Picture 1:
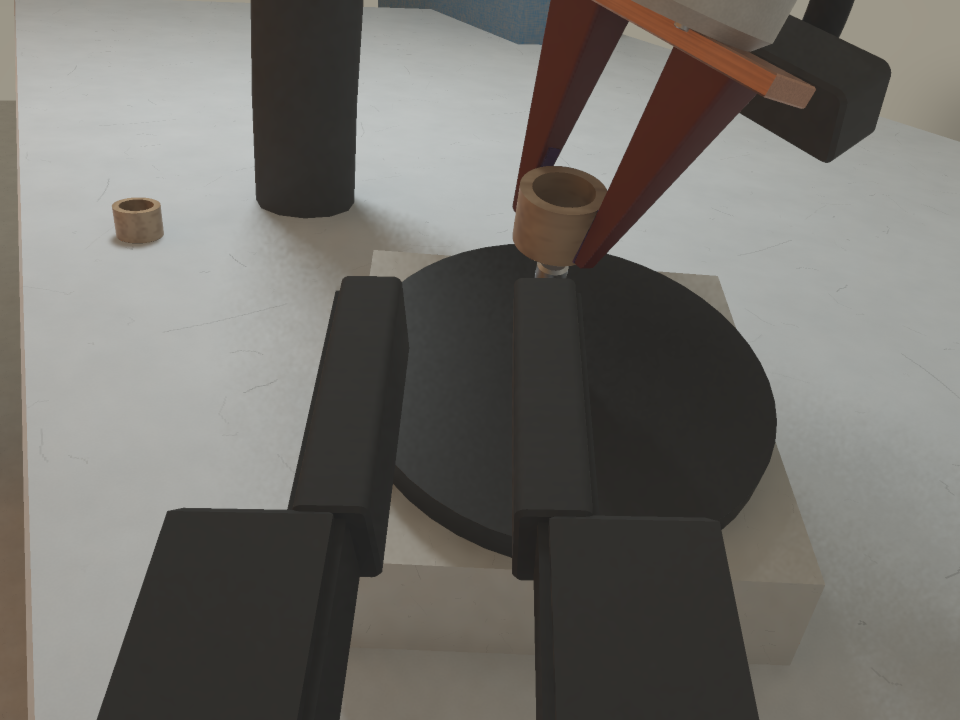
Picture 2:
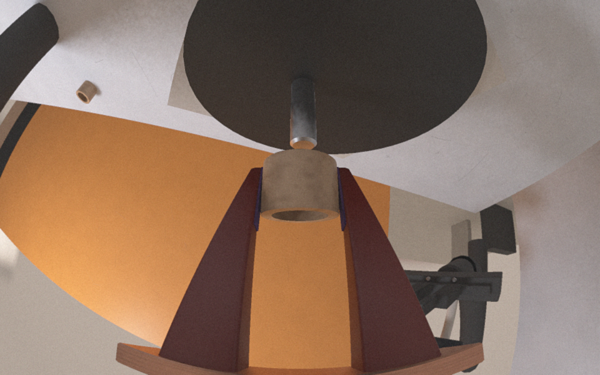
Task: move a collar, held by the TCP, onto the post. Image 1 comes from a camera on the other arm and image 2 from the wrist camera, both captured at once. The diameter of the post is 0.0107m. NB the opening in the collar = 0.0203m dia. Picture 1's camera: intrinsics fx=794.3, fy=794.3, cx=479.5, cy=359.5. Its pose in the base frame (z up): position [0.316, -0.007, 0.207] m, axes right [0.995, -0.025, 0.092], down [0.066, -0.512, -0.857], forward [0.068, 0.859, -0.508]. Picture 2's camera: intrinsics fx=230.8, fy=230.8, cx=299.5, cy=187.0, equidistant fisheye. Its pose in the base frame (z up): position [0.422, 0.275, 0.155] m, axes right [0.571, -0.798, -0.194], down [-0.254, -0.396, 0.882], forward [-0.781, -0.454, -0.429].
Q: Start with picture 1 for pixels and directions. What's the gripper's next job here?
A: It's lined up and straight, so slide it straight on.
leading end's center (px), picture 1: (554, 240)
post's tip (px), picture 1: (553, 262)
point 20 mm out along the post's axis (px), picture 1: (563, 213)
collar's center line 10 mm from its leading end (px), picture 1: (559, 215)
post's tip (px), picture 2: (303, 145)
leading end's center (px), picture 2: (300, 165)
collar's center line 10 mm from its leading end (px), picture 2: (299, 190)
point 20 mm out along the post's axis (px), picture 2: (303, 194)
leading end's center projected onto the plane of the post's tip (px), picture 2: (300, 146)
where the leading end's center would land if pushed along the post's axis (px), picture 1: (550, 260)

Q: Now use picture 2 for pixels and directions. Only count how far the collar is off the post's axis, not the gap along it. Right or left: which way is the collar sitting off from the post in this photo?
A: left

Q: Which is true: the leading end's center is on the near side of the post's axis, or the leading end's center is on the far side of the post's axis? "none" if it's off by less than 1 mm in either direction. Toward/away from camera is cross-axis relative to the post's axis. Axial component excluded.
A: none
